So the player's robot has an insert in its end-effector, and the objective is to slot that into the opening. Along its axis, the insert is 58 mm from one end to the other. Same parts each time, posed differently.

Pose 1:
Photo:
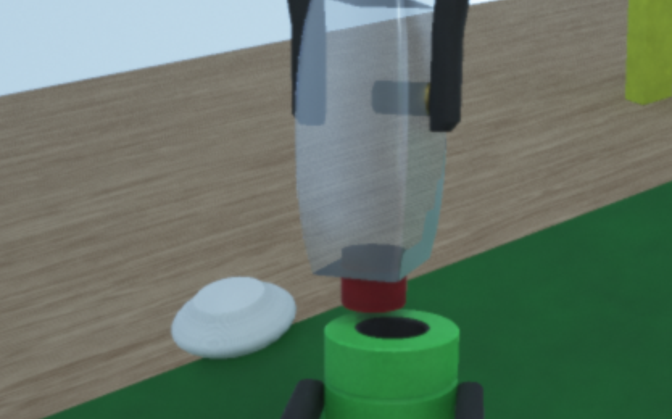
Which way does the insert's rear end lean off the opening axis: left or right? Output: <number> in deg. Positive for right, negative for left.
0.0

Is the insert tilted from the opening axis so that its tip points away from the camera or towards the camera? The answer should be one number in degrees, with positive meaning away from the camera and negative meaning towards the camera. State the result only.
0.0

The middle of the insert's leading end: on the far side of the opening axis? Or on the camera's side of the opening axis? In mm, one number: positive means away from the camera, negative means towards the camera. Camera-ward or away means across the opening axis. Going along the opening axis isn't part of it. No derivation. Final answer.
8

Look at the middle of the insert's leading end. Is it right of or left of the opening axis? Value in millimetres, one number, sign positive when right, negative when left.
-4
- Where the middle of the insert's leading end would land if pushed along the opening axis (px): [373, 314]

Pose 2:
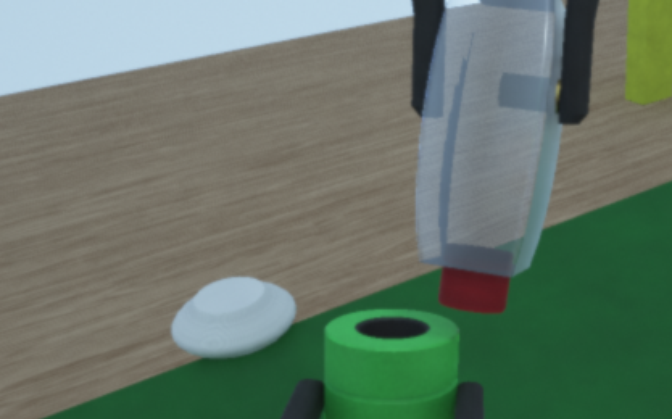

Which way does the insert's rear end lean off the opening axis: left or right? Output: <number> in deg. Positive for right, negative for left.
6.1

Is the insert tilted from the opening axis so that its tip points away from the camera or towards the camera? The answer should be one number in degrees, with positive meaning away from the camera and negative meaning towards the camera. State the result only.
-6.7

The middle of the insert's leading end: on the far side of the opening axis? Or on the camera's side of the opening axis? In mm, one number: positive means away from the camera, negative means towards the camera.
-2

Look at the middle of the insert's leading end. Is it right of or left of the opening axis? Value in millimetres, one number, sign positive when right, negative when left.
15
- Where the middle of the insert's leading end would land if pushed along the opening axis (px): [470, 332]

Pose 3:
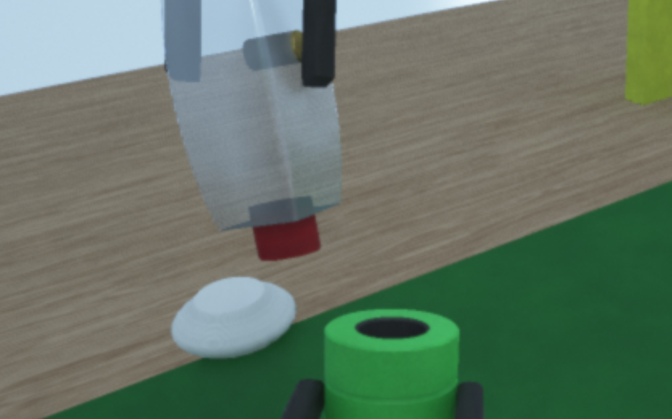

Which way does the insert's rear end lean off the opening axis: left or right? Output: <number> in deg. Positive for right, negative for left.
-10.8

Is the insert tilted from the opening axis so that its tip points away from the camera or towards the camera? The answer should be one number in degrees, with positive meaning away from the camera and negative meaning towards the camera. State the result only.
-3.6

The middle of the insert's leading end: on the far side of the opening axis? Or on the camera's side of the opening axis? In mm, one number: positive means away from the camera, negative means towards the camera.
19

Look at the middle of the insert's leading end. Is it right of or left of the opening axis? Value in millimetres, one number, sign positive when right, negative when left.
-20
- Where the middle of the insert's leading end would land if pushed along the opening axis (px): [290, 300]

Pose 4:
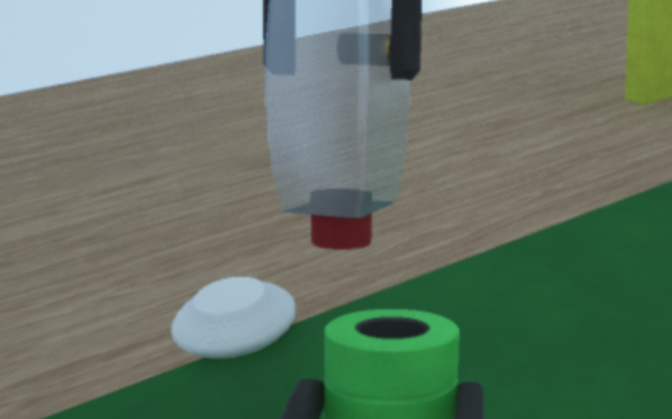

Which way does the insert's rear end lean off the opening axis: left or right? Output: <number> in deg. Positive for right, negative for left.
0.0

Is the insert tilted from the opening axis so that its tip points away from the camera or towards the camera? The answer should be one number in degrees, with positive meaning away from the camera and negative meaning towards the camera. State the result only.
0.0

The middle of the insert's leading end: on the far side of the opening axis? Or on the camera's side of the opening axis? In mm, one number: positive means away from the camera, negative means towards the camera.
23

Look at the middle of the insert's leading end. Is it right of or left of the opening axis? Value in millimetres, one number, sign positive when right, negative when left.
-10
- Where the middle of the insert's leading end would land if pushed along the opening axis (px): [341, 295]
